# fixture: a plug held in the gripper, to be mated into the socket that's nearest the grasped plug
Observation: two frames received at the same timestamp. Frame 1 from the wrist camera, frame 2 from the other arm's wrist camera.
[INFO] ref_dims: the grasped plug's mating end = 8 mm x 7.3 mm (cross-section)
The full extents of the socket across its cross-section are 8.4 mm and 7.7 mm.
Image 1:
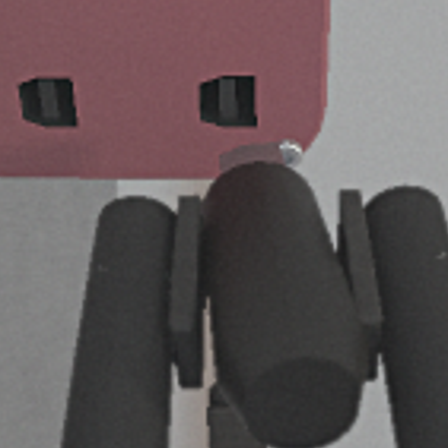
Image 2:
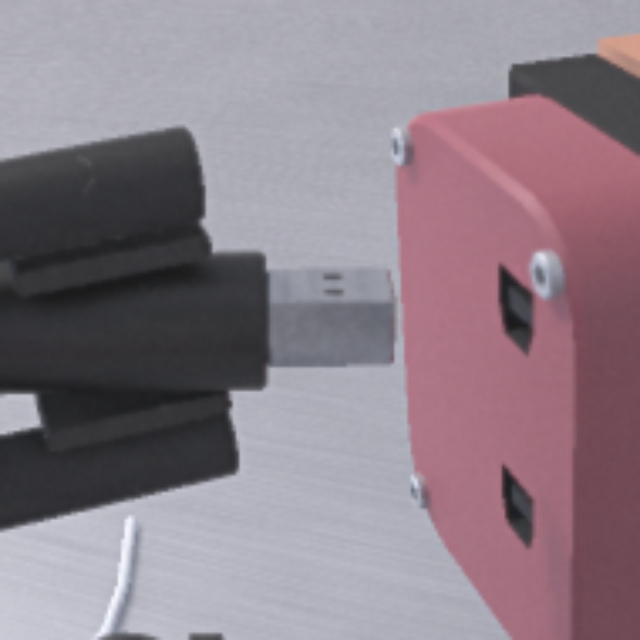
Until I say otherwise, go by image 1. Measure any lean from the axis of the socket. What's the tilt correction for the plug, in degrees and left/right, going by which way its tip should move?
4.1° right
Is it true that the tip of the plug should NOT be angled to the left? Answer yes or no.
yes
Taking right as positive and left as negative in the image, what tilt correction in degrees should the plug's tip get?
4.1°
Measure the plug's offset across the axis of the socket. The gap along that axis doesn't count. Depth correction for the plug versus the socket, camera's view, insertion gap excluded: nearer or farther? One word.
nearer
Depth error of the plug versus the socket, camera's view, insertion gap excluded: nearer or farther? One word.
farther
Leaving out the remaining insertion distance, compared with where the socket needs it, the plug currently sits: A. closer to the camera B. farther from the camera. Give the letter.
B
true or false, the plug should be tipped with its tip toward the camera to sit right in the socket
true
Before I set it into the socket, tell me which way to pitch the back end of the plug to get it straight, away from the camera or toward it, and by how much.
Away from the camera by 15.7°
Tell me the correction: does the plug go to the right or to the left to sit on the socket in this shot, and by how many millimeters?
To the left, 3 millimeters
